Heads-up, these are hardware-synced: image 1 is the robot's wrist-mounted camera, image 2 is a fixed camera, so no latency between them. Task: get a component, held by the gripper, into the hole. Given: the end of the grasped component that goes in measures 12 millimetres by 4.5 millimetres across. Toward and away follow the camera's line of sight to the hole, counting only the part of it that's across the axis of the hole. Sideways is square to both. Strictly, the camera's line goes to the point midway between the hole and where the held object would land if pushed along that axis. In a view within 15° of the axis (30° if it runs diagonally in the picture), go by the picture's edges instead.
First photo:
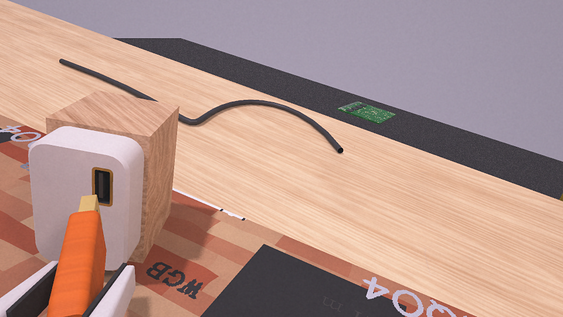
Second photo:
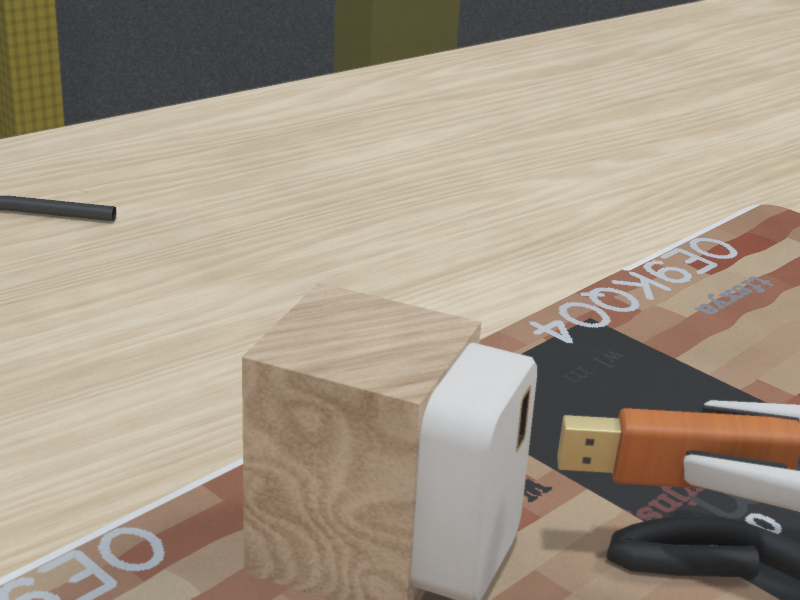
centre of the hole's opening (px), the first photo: x=102, y=187
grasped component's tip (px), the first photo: x=92, y=210
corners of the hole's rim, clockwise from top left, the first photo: x=94, y=169, x=110, y=172, x=109, y=204, x=95, y=201
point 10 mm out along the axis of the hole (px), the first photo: x=87, y=202
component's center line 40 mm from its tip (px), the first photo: x=77, y=308
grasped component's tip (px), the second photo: x=560, y=442
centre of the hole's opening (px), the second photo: x=523, y=418
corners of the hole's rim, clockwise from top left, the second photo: x=529, y=388, x=524, y=436, x=517, y=448, x=522, y=400
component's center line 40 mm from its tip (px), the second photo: x=747, y=453
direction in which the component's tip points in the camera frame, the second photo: [-1.00, -0.06, 0.00]
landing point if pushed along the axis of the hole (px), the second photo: x=522, y=432
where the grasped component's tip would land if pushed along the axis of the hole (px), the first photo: x=104, y=197
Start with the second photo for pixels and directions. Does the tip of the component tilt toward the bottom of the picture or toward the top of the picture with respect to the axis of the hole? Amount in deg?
down, 11 deg
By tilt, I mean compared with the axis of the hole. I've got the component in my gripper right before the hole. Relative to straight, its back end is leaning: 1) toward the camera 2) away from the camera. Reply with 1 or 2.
2
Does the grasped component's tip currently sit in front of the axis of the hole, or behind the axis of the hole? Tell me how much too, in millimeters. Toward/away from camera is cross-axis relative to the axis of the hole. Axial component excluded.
behind, 2.7 mm
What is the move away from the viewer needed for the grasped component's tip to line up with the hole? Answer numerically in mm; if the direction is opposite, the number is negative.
-2.7
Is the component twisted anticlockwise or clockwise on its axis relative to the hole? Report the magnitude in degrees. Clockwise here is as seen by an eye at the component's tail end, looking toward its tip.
anticlockwise, 8 deg
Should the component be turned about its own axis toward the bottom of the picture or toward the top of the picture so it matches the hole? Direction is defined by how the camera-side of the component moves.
up
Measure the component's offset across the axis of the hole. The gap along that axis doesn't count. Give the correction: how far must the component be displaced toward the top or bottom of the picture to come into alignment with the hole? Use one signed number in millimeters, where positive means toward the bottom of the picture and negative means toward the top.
-2.9 mm
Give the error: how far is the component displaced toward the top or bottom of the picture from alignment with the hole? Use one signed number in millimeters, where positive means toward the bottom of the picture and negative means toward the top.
+2.9 mm
